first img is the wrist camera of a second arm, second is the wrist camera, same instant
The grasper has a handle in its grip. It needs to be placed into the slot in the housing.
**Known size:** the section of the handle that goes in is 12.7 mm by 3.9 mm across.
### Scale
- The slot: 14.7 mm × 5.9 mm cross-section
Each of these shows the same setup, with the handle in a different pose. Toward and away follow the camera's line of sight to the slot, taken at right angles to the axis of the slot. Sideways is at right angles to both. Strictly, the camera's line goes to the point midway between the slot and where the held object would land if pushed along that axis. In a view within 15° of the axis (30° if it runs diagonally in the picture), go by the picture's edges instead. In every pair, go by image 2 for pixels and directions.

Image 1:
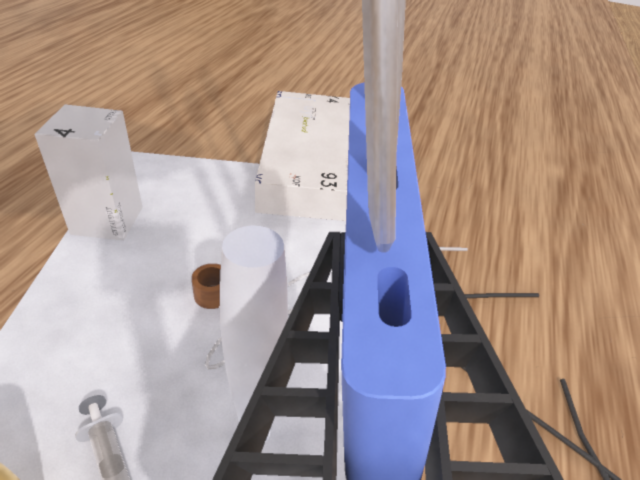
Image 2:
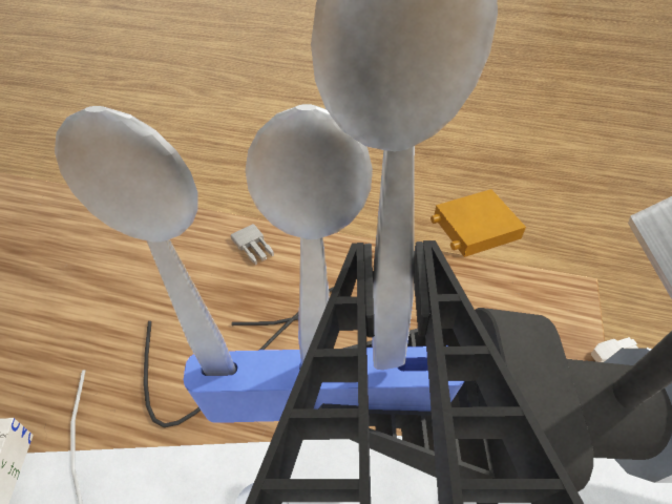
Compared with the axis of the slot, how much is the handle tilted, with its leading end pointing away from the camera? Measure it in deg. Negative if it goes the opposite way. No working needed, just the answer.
+4
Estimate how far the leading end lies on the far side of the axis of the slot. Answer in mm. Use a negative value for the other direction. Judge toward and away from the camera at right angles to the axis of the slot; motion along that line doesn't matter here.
-6.1
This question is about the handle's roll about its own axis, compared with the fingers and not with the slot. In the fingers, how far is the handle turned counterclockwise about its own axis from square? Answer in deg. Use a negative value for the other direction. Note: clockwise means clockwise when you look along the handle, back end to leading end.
+9
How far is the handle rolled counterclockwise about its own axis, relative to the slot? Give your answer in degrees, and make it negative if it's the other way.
+7

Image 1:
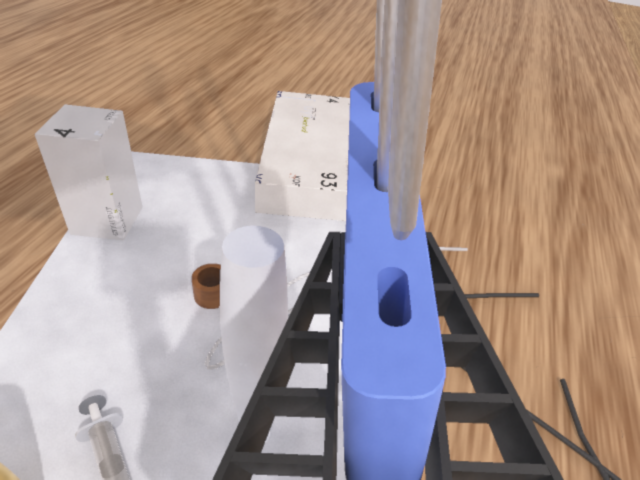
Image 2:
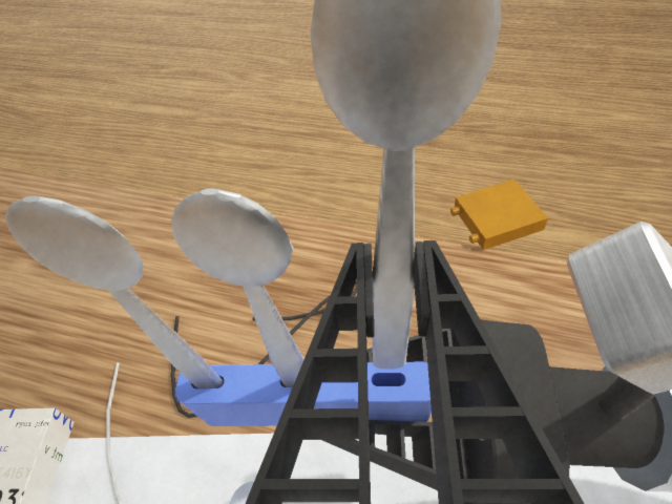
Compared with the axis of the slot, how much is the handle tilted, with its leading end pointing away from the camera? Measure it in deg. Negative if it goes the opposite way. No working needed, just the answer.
0
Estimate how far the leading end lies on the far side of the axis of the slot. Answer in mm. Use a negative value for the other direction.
0.0
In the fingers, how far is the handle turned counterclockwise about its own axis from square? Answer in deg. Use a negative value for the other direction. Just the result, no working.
0
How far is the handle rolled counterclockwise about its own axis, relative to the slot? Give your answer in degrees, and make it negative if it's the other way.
0
